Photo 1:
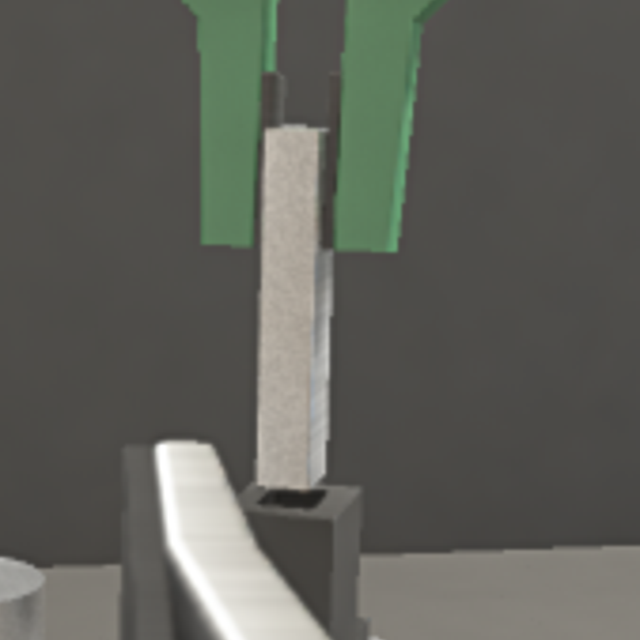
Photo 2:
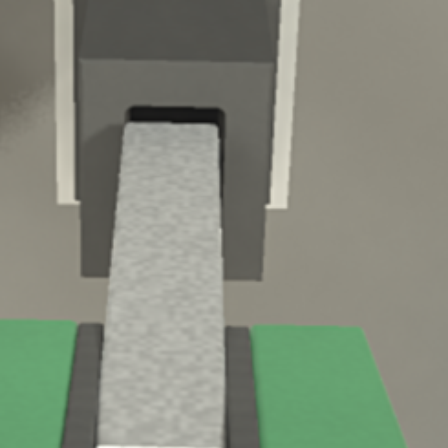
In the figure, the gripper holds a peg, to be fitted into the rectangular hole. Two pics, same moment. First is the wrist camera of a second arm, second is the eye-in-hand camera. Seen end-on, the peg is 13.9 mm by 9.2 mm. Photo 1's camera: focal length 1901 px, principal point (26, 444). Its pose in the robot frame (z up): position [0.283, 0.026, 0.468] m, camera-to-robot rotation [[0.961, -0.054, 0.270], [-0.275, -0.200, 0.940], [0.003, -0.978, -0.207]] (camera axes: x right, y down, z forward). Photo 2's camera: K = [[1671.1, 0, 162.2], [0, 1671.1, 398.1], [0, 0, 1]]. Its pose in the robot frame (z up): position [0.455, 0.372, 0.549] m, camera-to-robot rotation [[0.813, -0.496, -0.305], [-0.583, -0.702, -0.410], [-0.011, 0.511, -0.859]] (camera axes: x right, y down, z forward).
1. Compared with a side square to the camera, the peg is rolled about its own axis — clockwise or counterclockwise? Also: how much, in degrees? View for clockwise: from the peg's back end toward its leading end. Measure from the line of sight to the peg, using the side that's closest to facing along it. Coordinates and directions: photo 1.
13° clockwise

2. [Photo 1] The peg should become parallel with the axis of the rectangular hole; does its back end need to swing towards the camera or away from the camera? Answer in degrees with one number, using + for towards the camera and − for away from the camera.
0

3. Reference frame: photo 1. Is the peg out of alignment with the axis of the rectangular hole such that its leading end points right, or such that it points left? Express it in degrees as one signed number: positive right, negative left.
0

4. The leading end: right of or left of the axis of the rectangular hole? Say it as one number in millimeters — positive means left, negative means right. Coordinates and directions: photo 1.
+0.4

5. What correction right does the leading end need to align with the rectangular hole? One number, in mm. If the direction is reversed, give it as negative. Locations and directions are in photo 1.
+0.4
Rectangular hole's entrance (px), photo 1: (293, 497)
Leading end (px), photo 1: (291, 480)
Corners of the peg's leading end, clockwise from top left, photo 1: (255, 487), (274, 470), (326, 474), (308, 491)
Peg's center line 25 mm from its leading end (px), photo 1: (295, 337)
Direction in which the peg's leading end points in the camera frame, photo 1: [0.00, 0.98, 0.21]
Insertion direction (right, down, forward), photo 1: [0.00, 0.98, 0.21]
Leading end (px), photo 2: (169, 188)
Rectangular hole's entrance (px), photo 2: (173, 175)
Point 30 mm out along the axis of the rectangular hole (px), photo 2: (172, 312)
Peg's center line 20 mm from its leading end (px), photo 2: (167, 277)
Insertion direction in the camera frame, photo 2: [0.01, -0.51, 0.86]
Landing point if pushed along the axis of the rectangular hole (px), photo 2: (170, 176)
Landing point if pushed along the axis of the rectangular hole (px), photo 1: (290, 497)
